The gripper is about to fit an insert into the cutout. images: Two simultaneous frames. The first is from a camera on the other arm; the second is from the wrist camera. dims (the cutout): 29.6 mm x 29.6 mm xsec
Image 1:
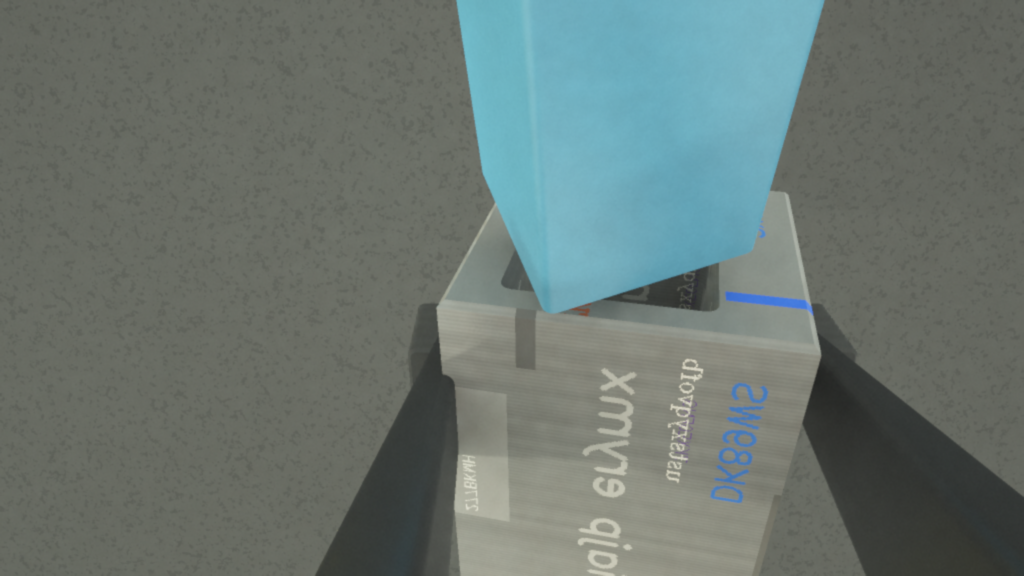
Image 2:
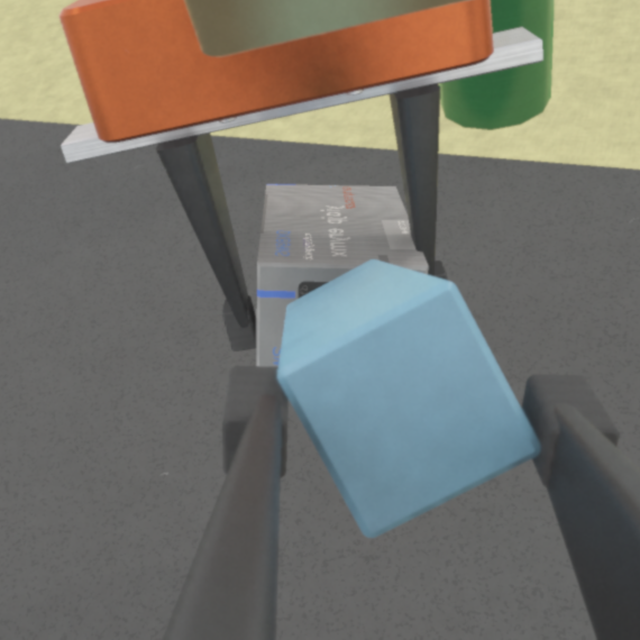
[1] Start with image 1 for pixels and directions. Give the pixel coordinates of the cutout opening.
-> (617, 245)
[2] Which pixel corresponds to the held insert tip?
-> (609, 211)
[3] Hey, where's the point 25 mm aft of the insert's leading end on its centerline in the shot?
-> (615, 56)
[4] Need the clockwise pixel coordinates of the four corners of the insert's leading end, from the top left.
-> (490, 176), (656, 129), (743, 252), (552, 311)
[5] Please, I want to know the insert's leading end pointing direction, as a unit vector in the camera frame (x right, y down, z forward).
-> [0.08, 0.61, 0.79]
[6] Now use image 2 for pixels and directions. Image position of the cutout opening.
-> (347, 328)
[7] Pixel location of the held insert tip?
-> (353, 326)
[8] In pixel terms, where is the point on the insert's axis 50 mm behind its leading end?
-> (369, 351)
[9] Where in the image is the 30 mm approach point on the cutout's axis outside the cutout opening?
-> (353, 378)
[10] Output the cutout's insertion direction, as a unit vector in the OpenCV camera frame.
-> [0.05, -0.42, 0.90]
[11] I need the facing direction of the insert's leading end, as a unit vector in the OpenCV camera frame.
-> [0.06, -0.10, 0.99]
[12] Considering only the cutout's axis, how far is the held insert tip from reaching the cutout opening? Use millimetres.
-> 8.0 mm
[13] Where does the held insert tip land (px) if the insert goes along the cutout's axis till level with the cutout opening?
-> (351, 314)
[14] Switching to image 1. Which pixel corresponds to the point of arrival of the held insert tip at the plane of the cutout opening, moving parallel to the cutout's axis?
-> (605, 260)
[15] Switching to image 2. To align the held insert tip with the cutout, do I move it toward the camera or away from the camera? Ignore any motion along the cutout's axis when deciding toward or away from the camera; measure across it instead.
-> Away
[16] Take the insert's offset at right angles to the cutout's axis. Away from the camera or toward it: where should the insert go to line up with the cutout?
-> Away from it
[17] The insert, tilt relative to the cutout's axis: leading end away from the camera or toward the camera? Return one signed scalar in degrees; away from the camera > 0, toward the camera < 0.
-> 19
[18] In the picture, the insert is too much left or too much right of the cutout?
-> Too much right
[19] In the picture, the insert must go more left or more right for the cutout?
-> More left
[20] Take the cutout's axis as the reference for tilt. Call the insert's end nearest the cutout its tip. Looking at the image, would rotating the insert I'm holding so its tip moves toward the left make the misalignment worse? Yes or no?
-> Yes
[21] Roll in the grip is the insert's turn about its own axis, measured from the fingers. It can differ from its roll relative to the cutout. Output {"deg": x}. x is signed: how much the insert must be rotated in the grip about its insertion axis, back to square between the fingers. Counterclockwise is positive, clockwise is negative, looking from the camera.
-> {"deg": -30}
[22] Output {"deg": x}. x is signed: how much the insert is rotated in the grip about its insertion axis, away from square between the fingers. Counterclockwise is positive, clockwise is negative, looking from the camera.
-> {"deg": 30}
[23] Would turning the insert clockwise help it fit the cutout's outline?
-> Yes.
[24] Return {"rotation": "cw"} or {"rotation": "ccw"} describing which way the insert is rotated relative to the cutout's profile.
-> {"rotation": "ccw"}
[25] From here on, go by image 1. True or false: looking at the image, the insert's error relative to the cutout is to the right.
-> False
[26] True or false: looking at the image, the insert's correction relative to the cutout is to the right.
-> True
